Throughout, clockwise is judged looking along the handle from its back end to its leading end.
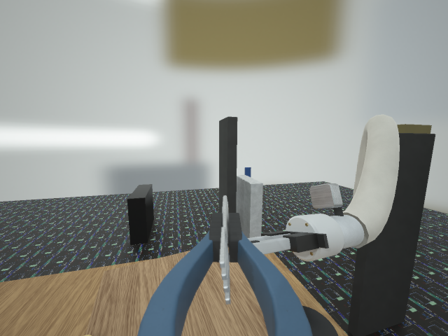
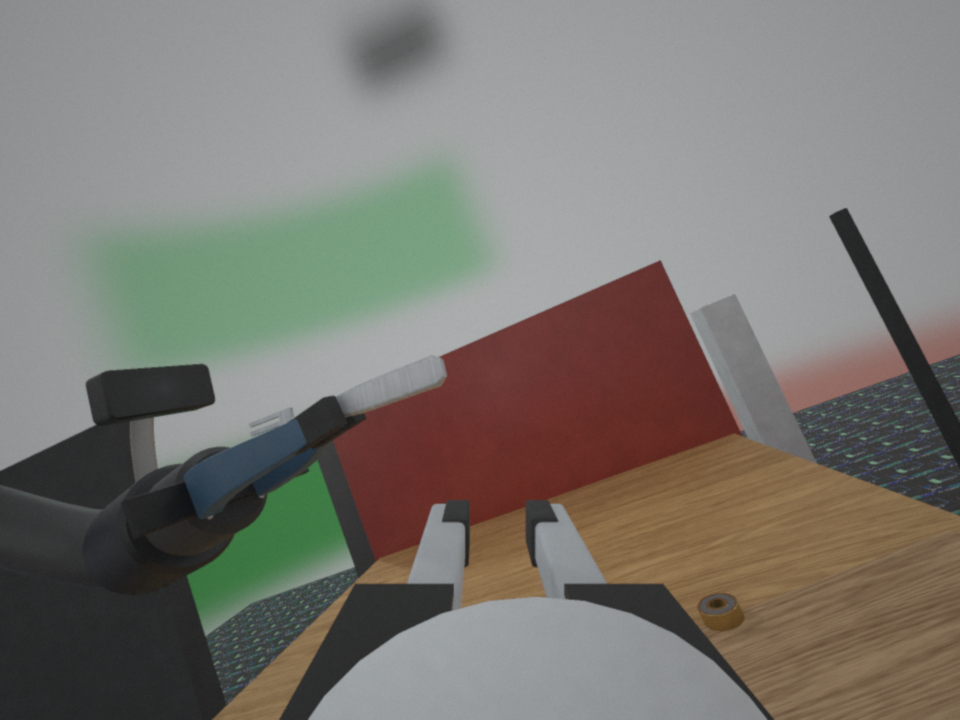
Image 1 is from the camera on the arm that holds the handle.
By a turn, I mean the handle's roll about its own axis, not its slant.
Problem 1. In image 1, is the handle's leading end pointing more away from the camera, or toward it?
Away
